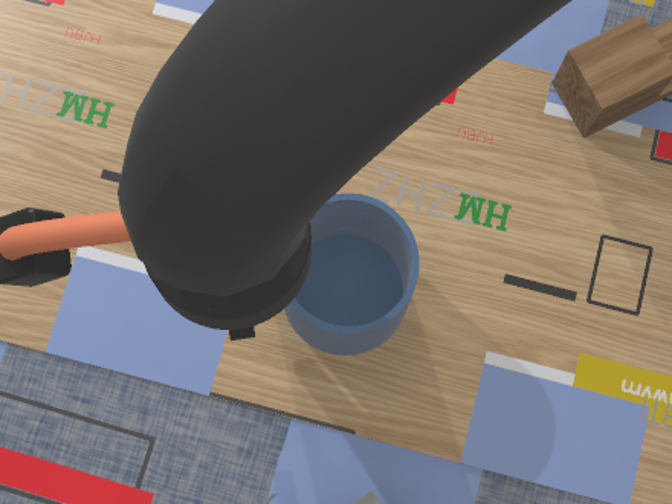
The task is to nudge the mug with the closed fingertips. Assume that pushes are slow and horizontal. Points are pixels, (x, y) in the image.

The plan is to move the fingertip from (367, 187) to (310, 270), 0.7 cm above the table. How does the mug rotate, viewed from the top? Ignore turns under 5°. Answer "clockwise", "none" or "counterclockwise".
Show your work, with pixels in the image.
In the image, it goes mostly down.
The center of mass is at (337, 272). Projected to the push's height, it's at (337, 283).
The push's line passes left of the center of mass.
Pushing down, left of the center of mass, turns it counterclockwise.
Answer: counterclockwise
